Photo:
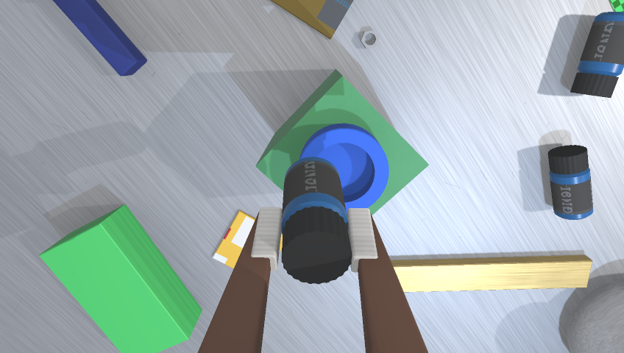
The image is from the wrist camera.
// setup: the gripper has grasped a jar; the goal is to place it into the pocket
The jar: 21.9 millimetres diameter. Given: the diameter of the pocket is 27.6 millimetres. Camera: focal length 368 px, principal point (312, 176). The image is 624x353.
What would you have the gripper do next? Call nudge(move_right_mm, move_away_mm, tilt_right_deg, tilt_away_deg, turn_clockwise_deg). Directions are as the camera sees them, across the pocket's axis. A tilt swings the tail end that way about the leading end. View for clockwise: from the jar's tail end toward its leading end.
nudge(13.1, 3.3, -2, -13, 0)
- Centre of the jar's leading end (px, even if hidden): (312, 178)
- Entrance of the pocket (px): (343, 173)
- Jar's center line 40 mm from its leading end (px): (316, 246)
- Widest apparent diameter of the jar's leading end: 45 px
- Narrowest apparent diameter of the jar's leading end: 38 px
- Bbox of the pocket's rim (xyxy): [312, 143, 374, 202]
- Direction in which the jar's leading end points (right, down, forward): [-0.03, -0.51, 0.86]
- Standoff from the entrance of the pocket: 14.5 mm
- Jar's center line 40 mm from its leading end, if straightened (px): (308, 222)
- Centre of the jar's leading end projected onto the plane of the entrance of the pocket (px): (312, 168)
